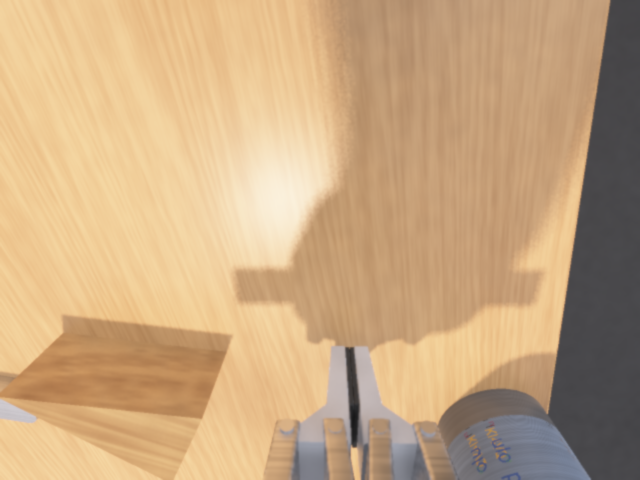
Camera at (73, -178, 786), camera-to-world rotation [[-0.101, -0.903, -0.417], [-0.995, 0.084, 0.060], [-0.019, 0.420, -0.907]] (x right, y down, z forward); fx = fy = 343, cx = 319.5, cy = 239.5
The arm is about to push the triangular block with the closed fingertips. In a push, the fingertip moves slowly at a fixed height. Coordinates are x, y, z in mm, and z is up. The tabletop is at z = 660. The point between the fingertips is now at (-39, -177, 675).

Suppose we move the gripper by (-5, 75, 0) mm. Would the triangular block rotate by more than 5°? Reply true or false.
true

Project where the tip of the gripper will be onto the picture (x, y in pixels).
(182, 385)

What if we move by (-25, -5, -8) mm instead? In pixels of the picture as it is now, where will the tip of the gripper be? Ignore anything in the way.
(361, 392)
